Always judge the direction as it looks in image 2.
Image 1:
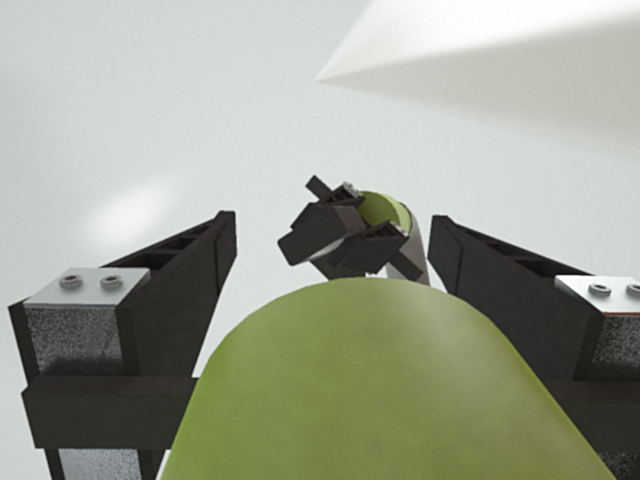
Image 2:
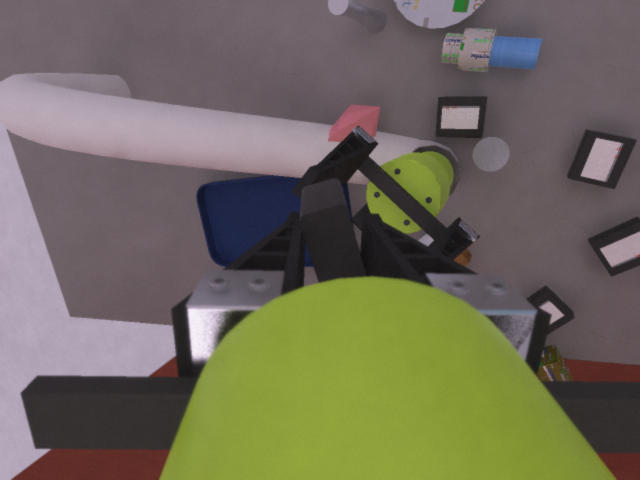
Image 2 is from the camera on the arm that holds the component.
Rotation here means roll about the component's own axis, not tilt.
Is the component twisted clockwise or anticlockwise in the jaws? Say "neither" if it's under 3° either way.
Anticlockwise
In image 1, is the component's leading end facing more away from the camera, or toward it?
Toward
